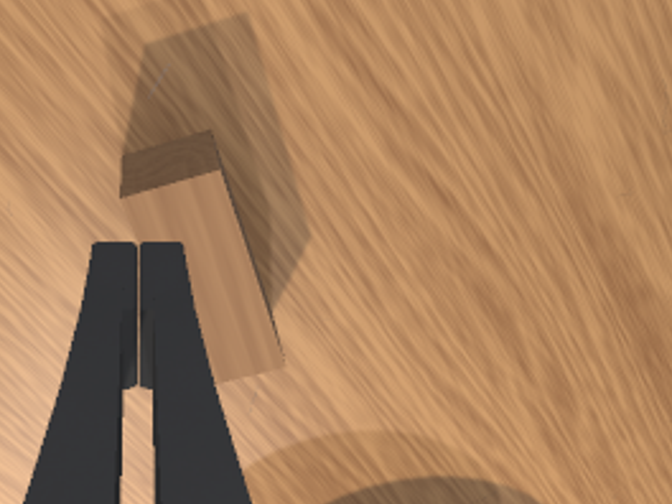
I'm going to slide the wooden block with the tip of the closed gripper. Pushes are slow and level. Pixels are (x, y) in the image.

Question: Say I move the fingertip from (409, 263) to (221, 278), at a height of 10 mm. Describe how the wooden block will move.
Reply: It slides, and turns clockwise by about 20° (seen from above).
